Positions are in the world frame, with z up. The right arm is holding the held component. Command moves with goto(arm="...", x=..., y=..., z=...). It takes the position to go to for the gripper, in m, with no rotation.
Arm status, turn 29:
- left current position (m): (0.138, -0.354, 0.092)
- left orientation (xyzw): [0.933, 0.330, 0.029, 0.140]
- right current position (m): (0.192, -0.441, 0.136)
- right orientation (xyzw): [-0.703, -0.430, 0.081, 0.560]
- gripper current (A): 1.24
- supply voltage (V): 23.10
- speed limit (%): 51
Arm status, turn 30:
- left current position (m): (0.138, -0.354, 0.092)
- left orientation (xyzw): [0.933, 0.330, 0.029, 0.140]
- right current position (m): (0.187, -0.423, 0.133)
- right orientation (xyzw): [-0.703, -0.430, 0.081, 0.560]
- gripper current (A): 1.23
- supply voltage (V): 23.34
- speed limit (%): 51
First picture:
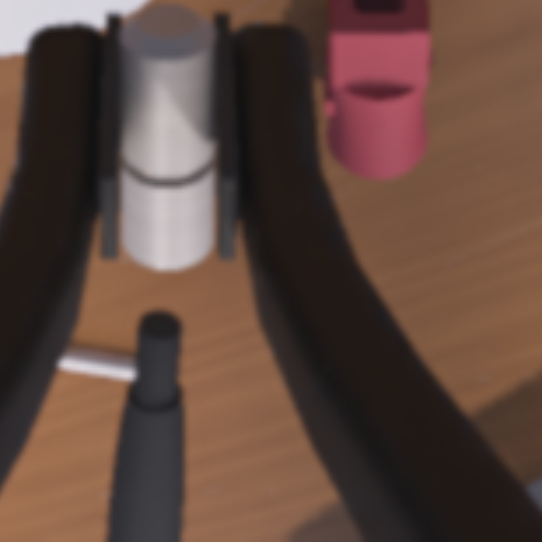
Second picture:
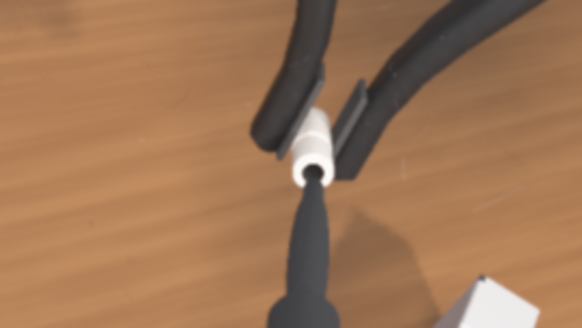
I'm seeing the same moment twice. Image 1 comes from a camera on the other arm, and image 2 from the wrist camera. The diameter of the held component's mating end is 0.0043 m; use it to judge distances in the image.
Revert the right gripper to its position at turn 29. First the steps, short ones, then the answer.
Now at (0.187, -0.423, 0.133)
Move by (0.005, -0.018, 0.003)
x: 0.187 + 0.005 = 0.192
y: -0.423 - 0.018 = -0.441
z: 0.133 + 0.003 = 0.136
Final answer: goto(arm="right", x=0.192, y=-0.441, z=0.136)
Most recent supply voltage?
23.34 V
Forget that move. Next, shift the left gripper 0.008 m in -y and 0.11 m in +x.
goto(arm="left", x=0.248, y=-0.362, z=0.092)
